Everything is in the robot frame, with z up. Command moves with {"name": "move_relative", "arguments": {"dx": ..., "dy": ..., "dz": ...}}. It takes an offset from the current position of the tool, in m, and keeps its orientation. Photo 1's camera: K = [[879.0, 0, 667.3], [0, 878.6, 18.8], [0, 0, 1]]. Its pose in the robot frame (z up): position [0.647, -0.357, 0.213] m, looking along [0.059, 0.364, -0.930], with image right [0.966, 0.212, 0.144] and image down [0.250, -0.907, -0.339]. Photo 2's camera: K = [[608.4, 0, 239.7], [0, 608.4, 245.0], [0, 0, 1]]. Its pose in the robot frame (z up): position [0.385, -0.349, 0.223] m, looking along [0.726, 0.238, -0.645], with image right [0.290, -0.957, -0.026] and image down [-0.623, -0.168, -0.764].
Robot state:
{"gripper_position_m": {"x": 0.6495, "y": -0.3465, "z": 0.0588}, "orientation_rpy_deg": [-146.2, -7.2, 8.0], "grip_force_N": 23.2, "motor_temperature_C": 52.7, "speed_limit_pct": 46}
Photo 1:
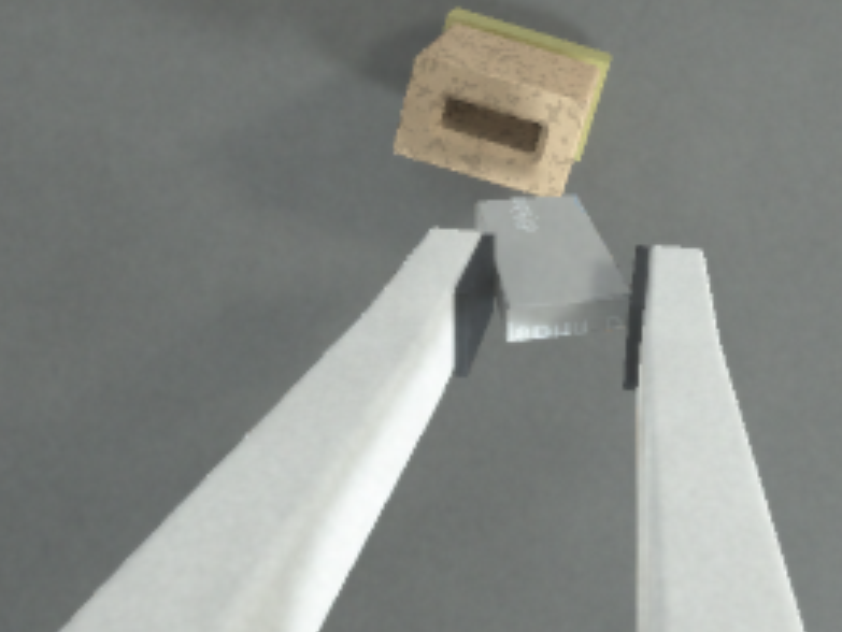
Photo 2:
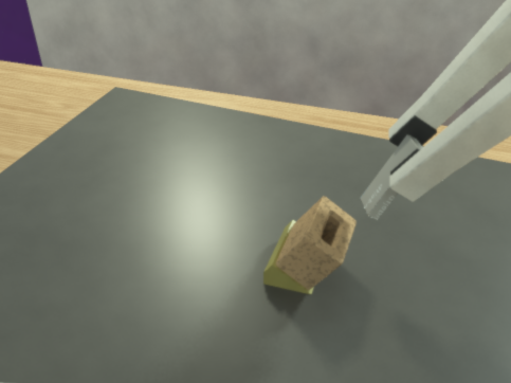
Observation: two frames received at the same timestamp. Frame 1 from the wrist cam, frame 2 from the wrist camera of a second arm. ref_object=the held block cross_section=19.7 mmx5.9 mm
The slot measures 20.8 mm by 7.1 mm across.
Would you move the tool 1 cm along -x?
{"name": "move_relative", "arguments": {"dx": -0.0100, "dy": 0.0000, "dz": 0.0000}}

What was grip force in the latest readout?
23.2 N
